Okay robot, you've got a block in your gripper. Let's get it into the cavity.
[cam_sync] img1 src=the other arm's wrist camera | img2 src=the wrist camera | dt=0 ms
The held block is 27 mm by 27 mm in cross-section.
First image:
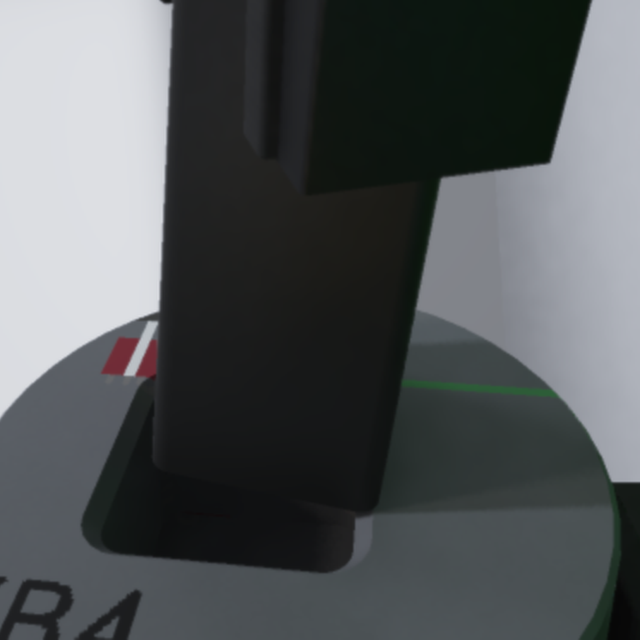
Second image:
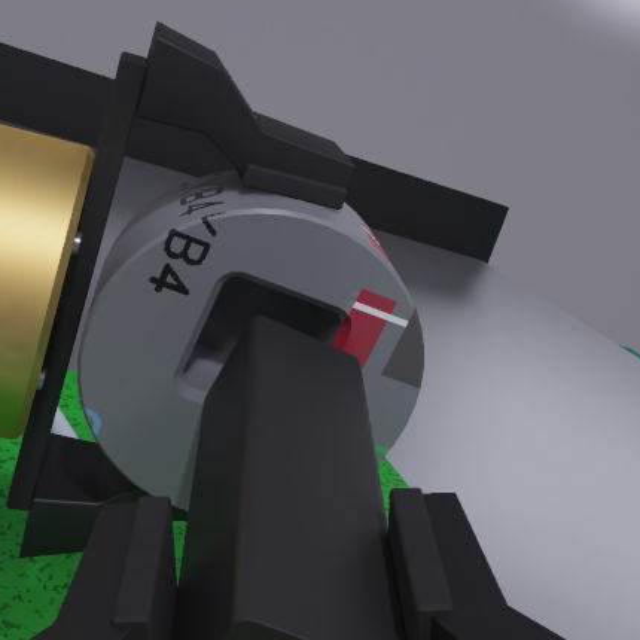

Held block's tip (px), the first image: [281, 411]
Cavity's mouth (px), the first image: [241, 456]
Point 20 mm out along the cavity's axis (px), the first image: [237, 318]
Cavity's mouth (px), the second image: [262, 353]
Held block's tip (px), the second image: [281, 382]
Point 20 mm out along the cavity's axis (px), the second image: [270, 402]
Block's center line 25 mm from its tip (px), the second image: [282, 459]
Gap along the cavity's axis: 2.2 mm
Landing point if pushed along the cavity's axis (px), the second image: [280, 377]
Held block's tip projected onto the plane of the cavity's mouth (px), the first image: [281, 425]
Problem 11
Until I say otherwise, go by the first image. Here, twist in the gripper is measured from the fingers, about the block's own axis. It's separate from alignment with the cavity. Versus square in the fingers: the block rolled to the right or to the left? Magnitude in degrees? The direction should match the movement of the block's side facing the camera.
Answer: 28° left
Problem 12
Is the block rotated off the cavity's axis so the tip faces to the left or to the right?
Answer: Left
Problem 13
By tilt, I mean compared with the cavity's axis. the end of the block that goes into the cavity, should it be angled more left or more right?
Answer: right
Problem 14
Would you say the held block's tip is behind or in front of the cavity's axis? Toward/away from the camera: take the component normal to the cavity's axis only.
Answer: Behind
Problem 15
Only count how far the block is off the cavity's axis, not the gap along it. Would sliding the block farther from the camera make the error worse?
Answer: Yes
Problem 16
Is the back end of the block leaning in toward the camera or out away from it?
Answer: toward
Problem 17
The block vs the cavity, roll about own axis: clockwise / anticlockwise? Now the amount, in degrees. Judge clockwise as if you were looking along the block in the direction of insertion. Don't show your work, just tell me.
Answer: 3° clockwise
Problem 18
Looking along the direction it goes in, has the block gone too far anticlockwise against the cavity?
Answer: No
